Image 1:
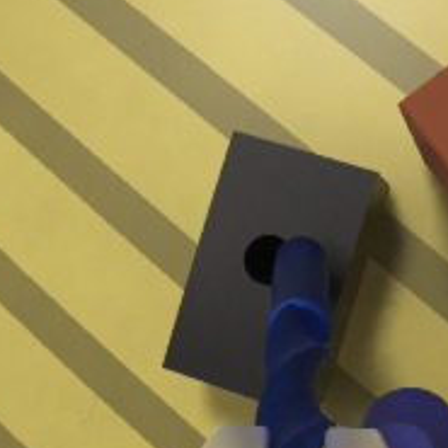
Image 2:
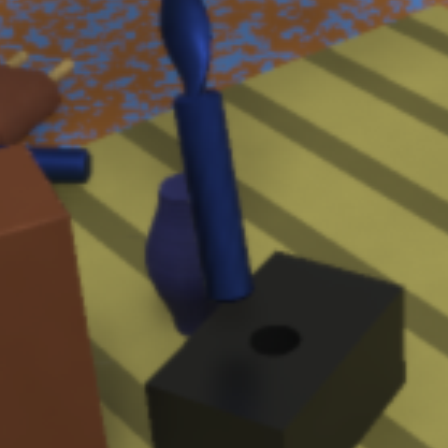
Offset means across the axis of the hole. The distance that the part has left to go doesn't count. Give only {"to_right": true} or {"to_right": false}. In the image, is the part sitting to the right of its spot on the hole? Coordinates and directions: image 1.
{"to_right": true}

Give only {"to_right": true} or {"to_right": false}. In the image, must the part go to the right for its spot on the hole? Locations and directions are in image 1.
{"to_right": false}

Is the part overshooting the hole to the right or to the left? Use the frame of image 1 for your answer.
right

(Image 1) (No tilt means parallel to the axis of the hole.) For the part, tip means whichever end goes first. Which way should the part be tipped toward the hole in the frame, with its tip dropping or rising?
dropping

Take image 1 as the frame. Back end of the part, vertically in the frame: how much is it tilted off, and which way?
17°, down

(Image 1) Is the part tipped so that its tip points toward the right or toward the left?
Its tip points toward the left.

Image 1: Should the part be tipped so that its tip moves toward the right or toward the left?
Its tip should move toward the right.

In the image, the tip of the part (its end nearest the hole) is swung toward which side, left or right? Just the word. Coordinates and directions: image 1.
left
